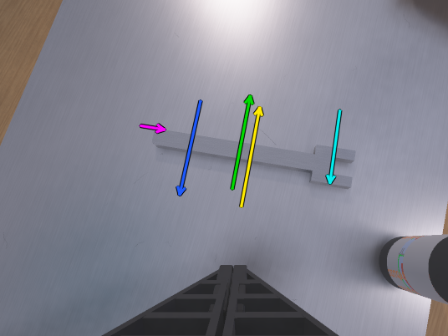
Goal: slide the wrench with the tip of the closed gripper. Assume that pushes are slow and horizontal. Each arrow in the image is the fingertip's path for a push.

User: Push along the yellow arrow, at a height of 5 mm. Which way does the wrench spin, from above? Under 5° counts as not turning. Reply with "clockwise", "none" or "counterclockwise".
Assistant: clockwise
